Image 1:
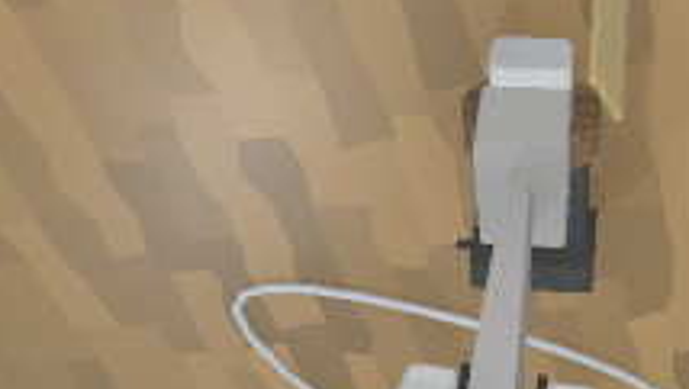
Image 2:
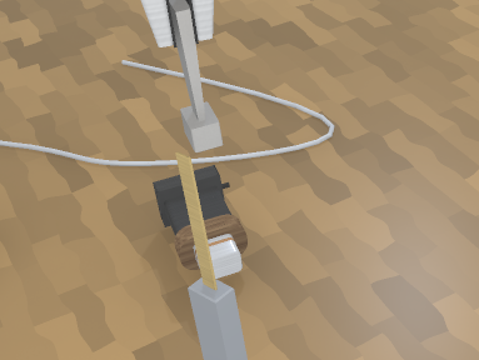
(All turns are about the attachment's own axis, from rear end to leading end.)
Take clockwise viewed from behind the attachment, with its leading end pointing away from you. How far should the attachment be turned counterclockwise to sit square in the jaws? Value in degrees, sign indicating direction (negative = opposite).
-7
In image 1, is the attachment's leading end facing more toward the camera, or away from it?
Away
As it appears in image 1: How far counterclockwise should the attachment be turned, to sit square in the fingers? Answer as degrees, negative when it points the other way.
-7
